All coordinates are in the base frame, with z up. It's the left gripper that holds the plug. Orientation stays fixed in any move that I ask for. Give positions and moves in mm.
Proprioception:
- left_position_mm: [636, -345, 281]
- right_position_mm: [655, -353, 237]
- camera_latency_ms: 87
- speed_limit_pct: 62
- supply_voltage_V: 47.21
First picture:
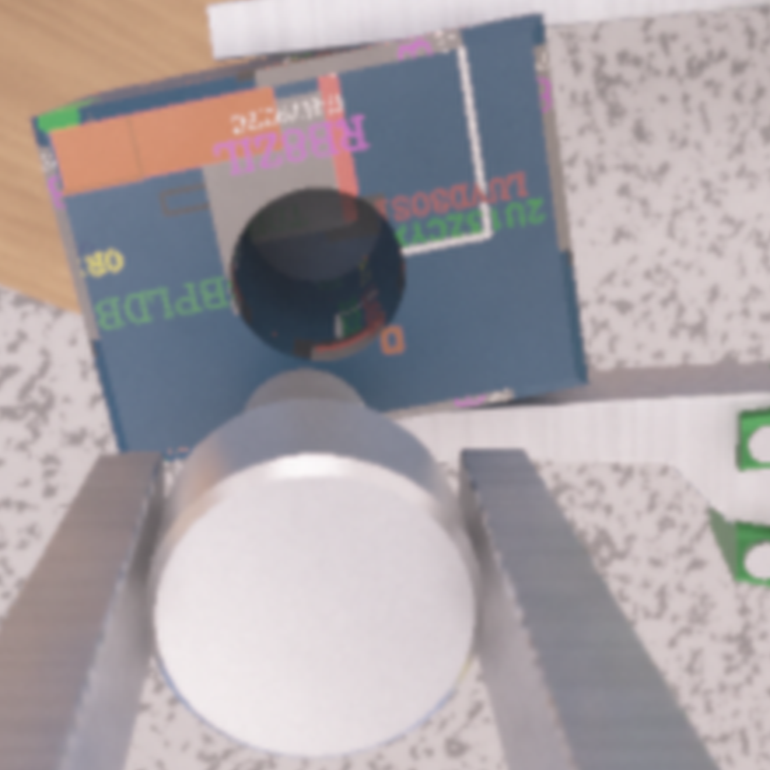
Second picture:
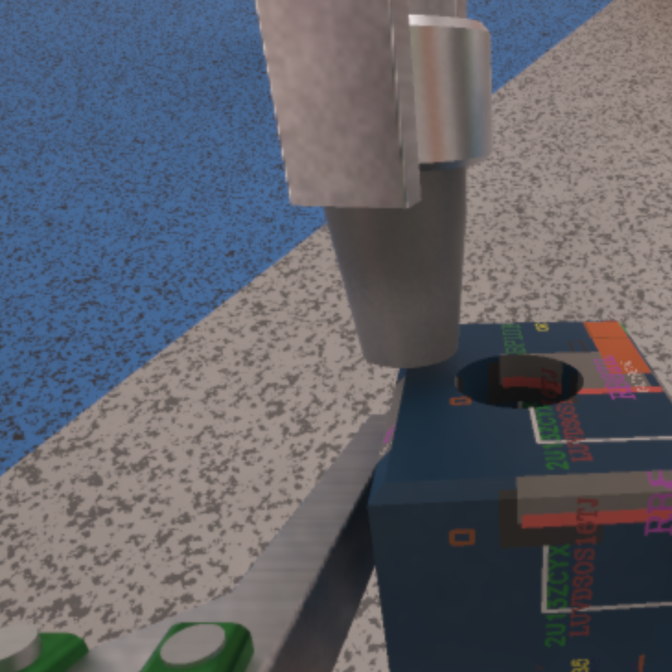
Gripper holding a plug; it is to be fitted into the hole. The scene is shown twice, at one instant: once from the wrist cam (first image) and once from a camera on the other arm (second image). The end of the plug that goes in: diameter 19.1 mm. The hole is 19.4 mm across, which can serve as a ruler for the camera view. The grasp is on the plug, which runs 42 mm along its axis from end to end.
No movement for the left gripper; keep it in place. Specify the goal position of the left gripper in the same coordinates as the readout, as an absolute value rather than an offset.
[636, -345, 281]
